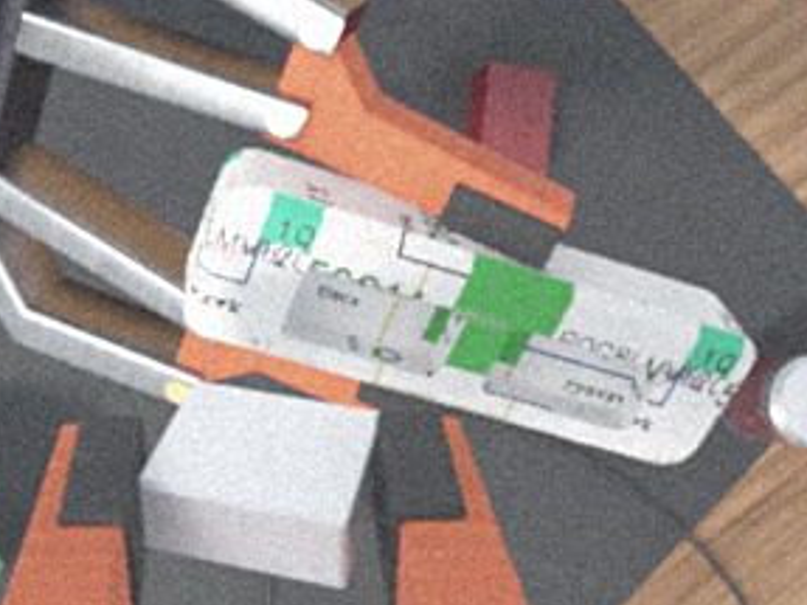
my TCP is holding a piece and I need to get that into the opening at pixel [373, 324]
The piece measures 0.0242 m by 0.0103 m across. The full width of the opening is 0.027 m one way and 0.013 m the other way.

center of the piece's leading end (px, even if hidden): (287, 426)
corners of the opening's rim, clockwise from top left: (306, 265), (469, 313), (435, 379), (277, 334)
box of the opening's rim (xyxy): [277, 265, 469, 379]
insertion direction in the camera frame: [-0.02, -0.48, 0.88]
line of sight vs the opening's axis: 33°
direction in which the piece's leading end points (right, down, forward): [0.30, -0.49, 0.82]
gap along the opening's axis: 33.2 mm
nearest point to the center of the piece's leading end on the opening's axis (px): (403, 459)
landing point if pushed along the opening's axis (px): (276, 294)
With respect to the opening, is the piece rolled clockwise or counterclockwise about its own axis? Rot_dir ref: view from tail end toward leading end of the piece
counterclockwise
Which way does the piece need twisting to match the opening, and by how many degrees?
Clockwise, 20°
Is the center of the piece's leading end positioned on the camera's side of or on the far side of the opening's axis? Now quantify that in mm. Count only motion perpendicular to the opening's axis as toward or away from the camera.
8.0 mm to the camera's side
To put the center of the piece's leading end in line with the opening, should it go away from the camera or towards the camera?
away
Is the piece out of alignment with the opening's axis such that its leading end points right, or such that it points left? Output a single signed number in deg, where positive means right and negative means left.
18
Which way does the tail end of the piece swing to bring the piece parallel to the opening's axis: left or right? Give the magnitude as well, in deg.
18° right
